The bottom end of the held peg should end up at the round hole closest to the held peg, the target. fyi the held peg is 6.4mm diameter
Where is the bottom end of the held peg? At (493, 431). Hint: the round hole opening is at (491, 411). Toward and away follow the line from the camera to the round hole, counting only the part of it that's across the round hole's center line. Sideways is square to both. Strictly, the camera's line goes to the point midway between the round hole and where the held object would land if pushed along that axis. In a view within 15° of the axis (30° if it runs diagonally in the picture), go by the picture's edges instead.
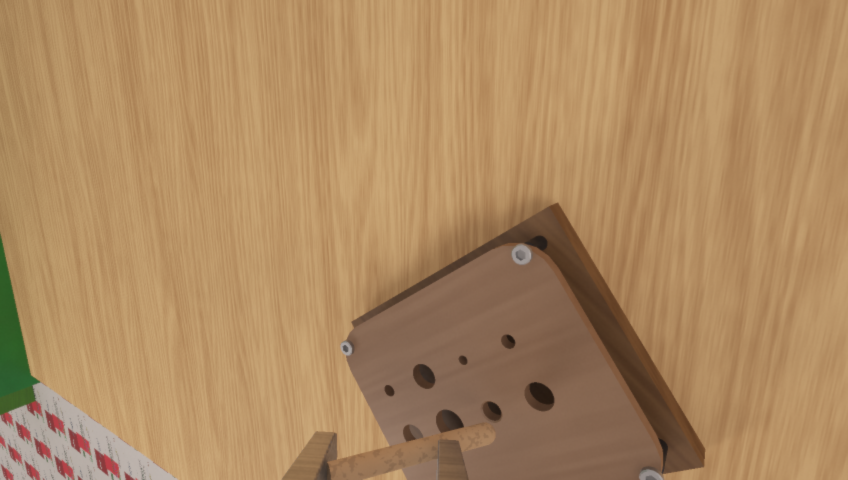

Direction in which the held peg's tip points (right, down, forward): [0.90, -0.05, 0.43]
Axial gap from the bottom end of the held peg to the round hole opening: 9.0 mm
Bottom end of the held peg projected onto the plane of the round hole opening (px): (505, 416)
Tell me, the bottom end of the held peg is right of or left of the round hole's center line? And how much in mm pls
4.2 mm right
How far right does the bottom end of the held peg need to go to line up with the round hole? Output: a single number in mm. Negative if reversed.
-4.2
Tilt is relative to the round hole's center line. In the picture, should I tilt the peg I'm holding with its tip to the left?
Yes
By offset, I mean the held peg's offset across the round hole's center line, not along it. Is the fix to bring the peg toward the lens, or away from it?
Away from the lens, 2.5 mm.
